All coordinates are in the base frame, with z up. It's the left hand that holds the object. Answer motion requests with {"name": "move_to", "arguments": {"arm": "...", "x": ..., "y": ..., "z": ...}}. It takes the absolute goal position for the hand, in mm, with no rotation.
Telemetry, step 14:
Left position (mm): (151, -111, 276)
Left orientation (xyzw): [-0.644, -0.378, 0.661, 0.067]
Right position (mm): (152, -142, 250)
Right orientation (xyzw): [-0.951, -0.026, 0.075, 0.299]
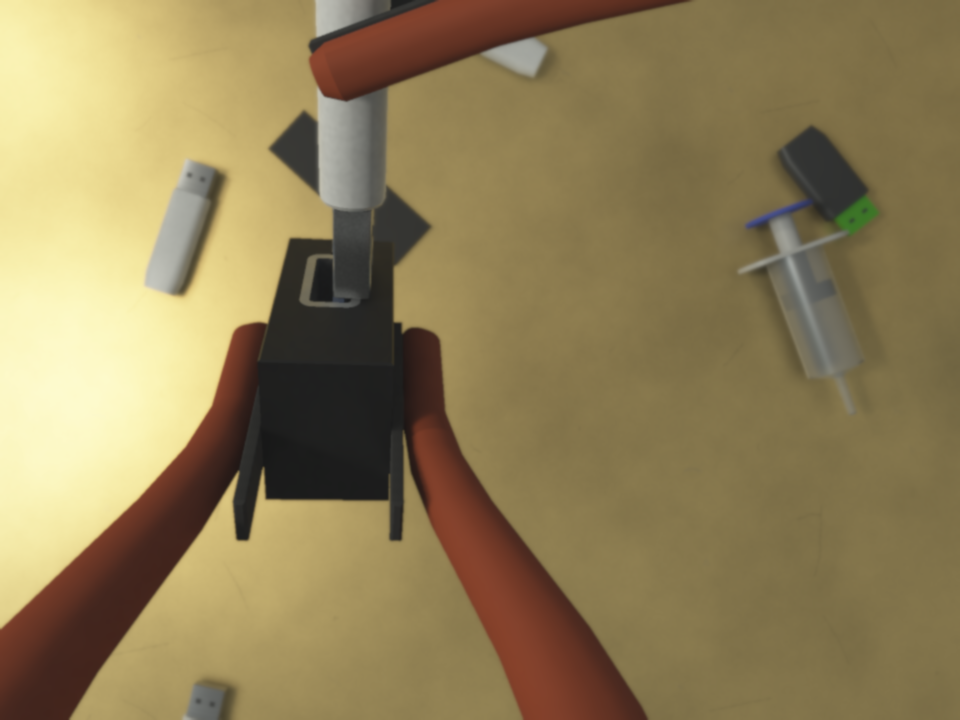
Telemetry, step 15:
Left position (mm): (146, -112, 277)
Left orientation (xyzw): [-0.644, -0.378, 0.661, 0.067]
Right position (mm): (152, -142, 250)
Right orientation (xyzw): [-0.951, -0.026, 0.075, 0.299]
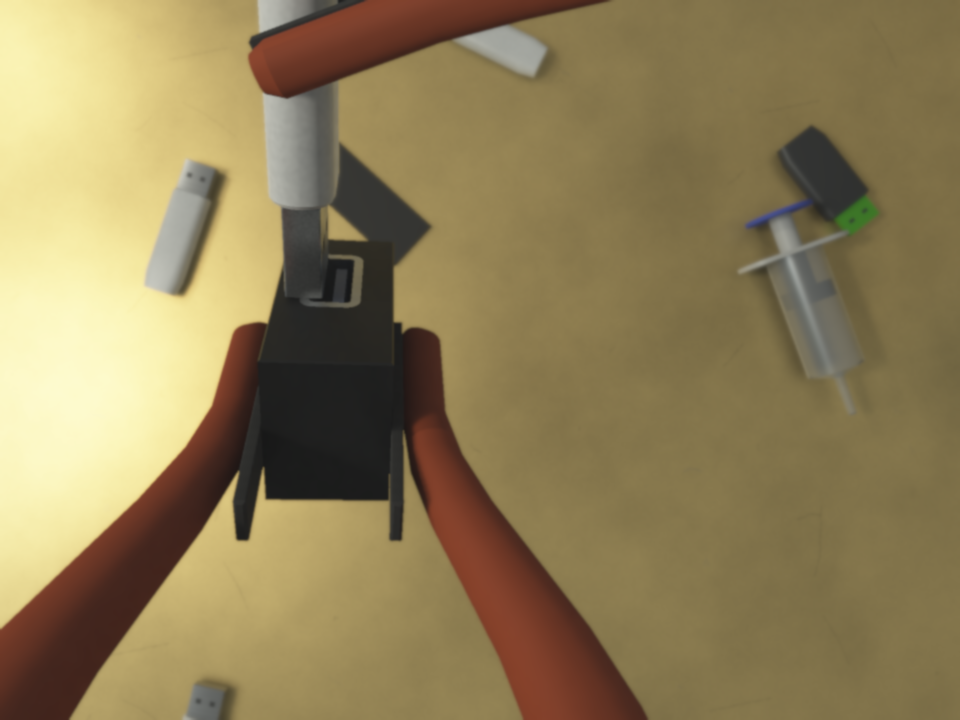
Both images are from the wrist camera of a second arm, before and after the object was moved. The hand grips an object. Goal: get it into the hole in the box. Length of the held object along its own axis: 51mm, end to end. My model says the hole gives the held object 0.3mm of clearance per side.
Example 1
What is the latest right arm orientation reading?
[-0.951, -0.026, 0.075, 0.299]
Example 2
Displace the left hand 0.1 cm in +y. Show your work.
Now at (146, -112, 277)
Move by (0, 1, 0)
x: 146 + 0 = 146
y: -112 + 1 = -111
z: 277 + 0 = 277
Final answer: {"name": "move_to", "arguments": {"arm": "left", "x": 146, "y": -111, "z": 277}}
